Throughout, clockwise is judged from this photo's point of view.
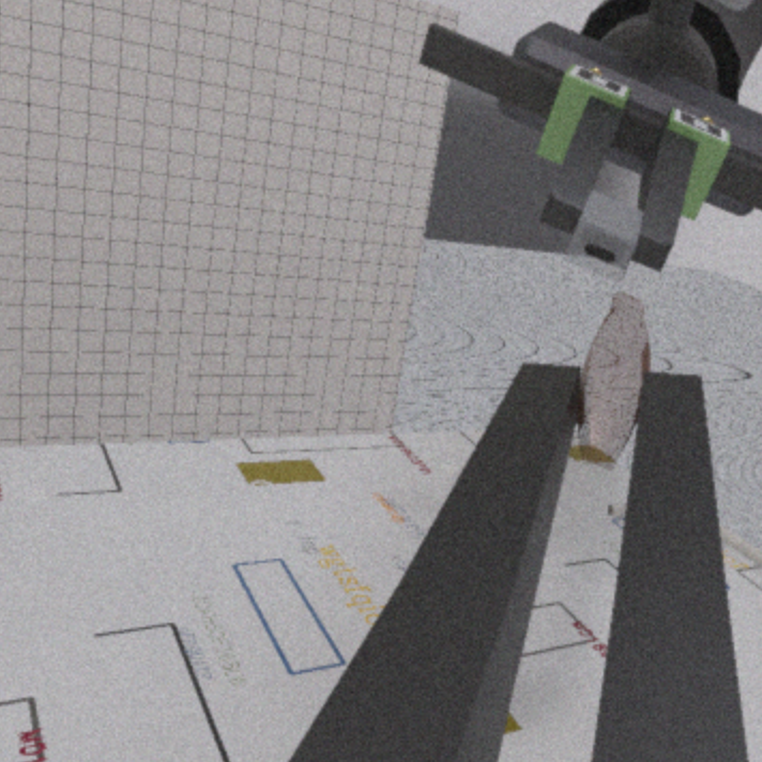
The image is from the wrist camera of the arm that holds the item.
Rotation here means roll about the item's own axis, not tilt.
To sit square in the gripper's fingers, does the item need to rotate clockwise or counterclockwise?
Counterclockwise
